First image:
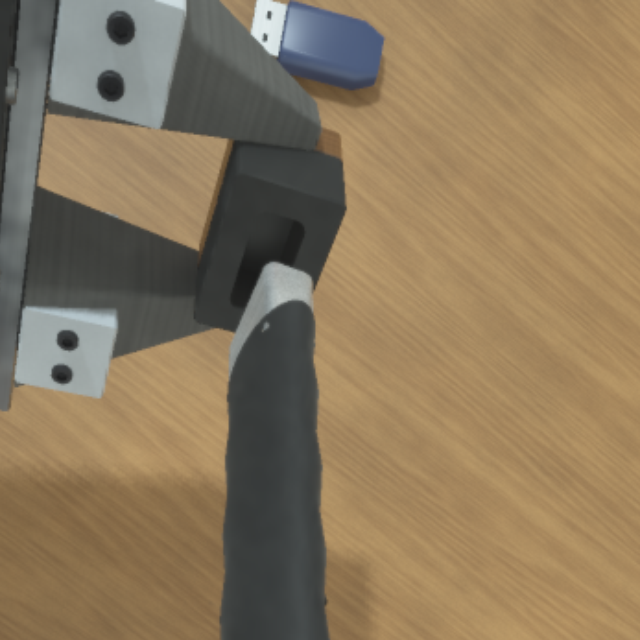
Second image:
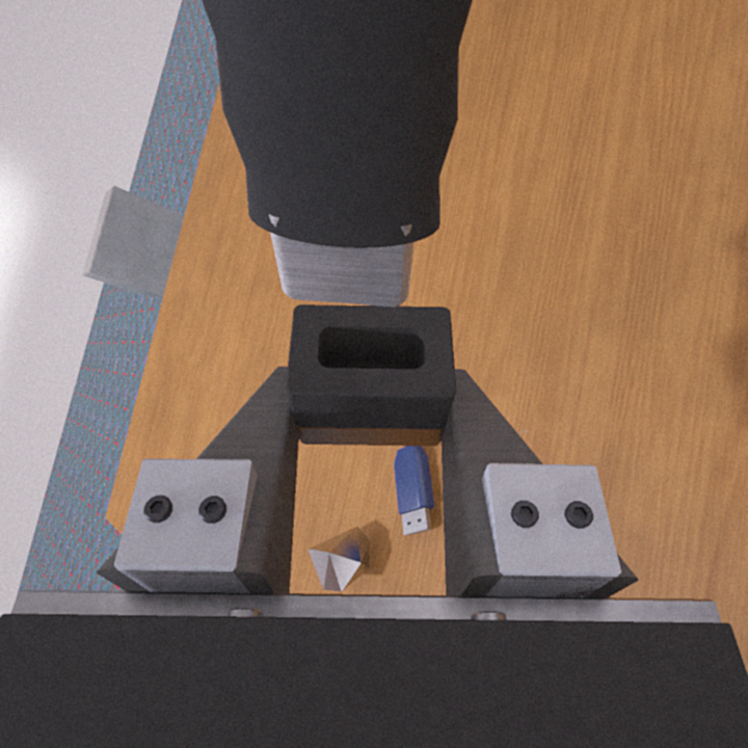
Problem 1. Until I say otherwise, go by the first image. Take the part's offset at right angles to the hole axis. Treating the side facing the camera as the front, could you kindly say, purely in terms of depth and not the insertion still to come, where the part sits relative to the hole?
In front of it

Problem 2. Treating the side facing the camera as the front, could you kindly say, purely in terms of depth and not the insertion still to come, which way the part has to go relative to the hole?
Toward the back

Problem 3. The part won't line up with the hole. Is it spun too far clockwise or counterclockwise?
It's spun 4° too far clockwise.
